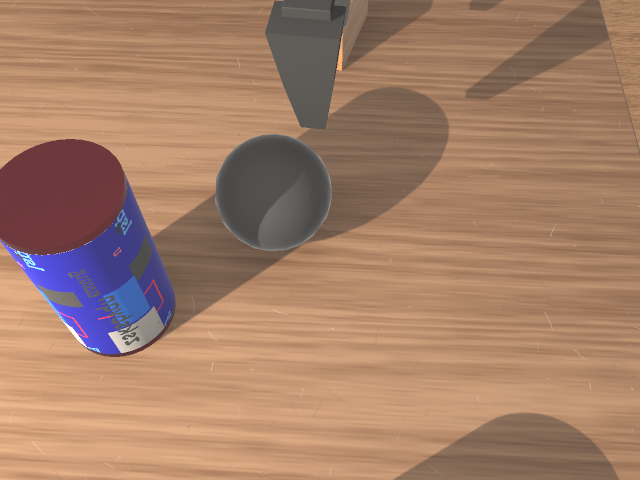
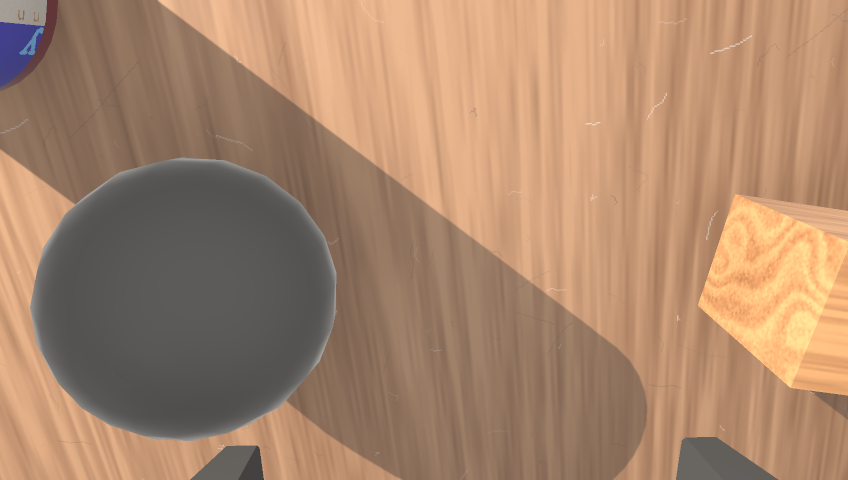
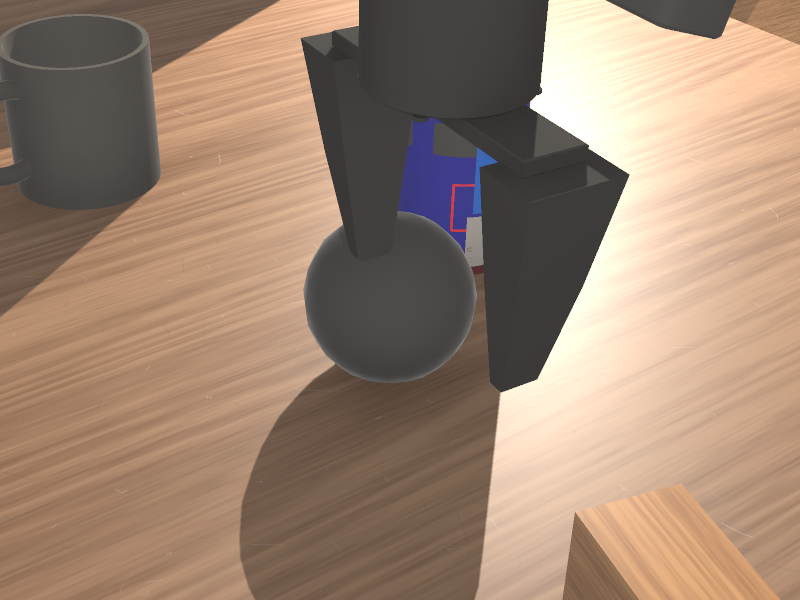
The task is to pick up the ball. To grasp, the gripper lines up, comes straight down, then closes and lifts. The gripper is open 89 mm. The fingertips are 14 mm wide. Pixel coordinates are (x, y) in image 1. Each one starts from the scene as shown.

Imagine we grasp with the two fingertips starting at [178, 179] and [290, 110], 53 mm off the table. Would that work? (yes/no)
no

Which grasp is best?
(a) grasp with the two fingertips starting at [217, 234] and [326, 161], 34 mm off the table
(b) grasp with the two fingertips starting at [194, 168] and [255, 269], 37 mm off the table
(a)

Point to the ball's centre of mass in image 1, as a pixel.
[273, 192]
